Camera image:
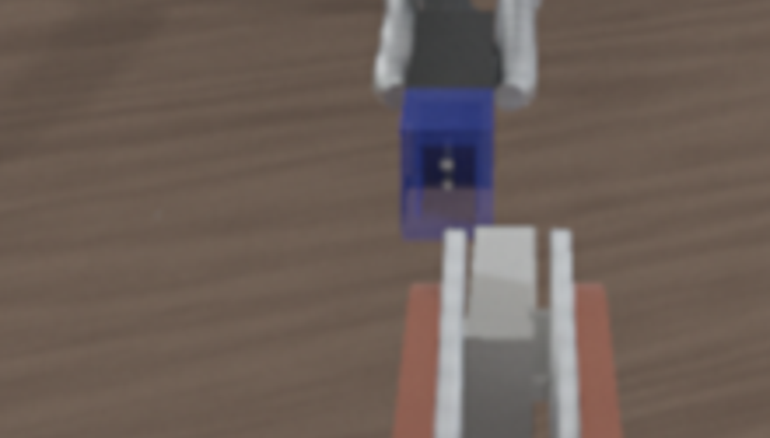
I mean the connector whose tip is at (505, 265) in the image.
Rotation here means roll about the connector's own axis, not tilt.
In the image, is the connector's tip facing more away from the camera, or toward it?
Away
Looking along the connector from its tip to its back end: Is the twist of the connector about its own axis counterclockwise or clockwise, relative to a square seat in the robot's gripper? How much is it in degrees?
0°
